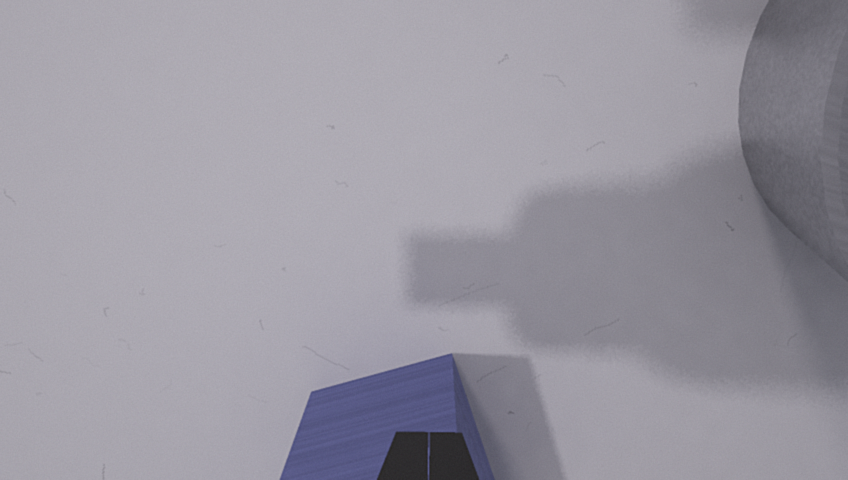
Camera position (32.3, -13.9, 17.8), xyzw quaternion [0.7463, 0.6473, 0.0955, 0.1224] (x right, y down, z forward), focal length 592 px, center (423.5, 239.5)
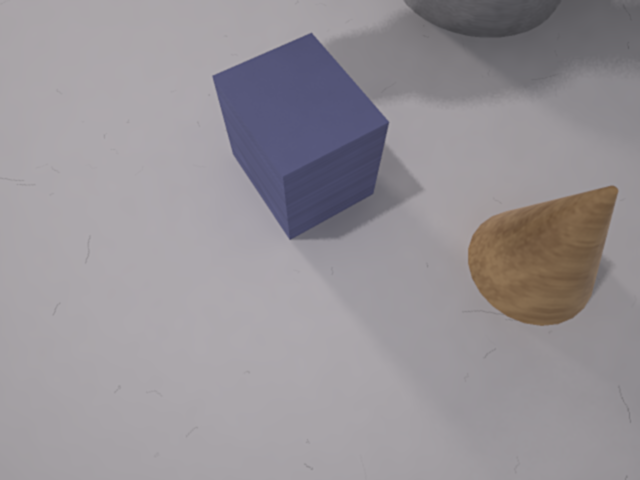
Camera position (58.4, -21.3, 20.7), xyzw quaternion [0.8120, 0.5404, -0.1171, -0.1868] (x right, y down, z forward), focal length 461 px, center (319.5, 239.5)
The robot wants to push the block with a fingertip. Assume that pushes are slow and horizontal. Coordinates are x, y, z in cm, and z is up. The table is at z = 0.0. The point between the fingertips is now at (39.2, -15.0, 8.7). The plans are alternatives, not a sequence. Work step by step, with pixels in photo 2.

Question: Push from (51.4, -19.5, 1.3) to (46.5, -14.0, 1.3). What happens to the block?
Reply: Center of mass: (300, 140)
Path: (291, 284) to (358, 160)
Looking along the push, its line passes 2.7 cm right of the center of mass.
Pushing on the right turns it counterclockwise.
Answer: It slides, and turns counterclockwise by about 30° (seen from above).

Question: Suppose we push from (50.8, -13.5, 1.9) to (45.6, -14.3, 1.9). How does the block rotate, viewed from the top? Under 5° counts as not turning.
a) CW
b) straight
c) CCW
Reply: Center of mass: (300, 140)
Path: (408, 220) to (346, 142)
Looking along the push, its line passes 2.3 cm right of the center of mass.
Pushing on the right turns it counterclockwise.
Answer: c

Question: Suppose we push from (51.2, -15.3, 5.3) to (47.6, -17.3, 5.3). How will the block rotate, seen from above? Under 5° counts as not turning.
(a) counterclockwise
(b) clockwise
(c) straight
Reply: Center of mass: (300, 140)
Path: (386, 203) to (303, 150)
Looking along the push, its line passes 1.7 cm left of the center of mass.
Pushing on the left turns it clockwise.
Answer: b

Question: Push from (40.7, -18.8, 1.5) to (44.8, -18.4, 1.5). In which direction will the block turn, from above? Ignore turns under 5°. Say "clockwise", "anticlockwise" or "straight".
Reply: Center of mass: (300, 140)
Path: (231, 103) to (264, 159)
Looking along the push, its line passes 1.7 cm right of the center of mass.
Pushing on the right turns it counterclockwise.
Answer: anticlockwise
